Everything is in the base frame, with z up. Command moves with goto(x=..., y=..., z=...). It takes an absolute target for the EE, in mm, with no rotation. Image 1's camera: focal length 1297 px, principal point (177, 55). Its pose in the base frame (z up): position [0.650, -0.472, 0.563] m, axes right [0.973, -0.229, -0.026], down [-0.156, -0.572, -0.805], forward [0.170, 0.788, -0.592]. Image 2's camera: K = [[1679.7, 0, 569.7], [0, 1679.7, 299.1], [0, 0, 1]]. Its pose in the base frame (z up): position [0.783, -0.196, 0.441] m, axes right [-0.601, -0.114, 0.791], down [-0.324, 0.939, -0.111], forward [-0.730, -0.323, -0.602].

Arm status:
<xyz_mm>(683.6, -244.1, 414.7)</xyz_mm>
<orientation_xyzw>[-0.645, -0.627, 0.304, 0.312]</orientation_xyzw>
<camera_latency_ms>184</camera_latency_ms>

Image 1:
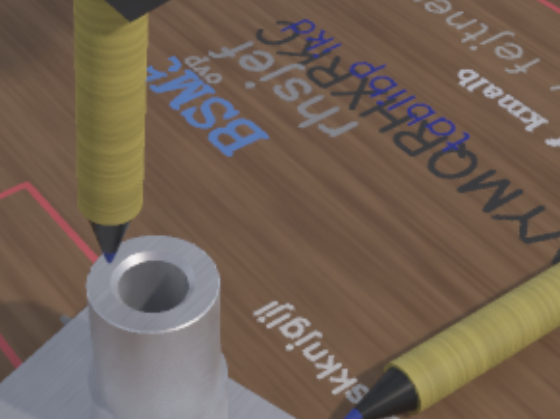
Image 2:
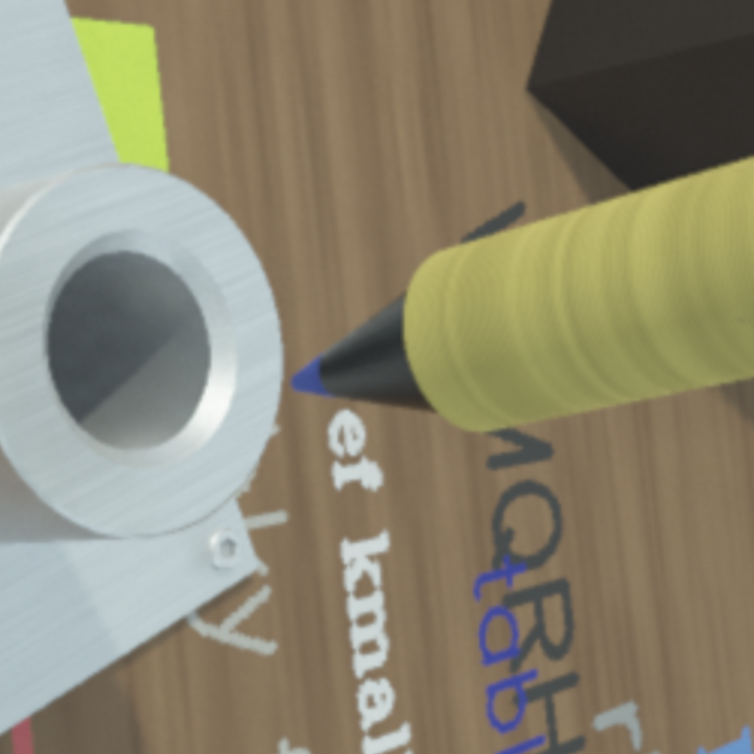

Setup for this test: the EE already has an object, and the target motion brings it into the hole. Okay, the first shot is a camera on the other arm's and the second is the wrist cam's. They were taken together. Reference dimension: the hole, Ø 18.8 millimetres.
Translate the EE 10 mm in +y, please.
goto(x=683.6, y=-234.1, z=414.7)
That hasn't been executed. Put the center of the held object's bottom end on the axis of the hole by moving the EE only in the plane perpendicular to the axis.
goto(x=694.4, y=-245.0, z=414.7)
